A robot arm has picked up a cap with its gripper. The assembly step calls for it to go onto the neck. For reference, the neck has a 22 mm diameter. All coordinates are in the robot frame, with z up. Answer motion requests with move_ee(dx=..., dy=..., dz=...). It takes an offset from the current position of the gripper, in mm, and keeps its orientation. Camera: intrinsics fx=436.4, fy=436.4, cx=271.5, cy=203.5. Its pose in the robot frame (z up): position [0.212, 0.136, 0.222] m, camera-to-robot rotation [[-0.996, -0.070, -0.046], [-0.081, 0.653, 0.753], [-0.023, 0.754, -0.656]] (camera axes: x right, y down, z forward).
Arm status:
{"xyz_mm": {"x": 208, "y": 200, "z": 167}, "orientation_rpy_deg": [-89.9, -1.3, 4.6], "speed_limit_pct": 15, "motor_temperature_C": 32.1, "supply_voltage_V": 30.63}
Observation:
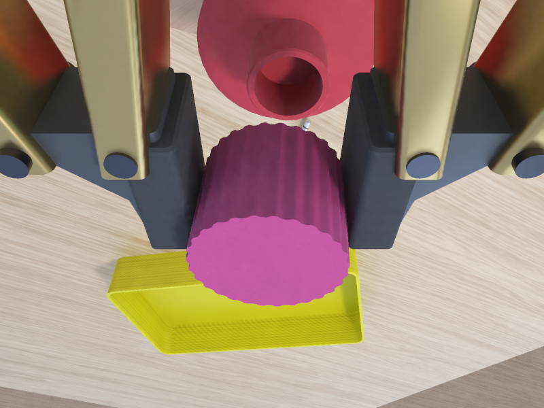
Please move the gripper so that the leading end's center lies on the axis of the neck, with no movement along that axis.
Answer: move_ee(dx=-3, dy=4, dz=0)

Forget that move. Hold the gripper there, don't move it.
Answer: move_ee(dx=0, dy=0, dz=0)
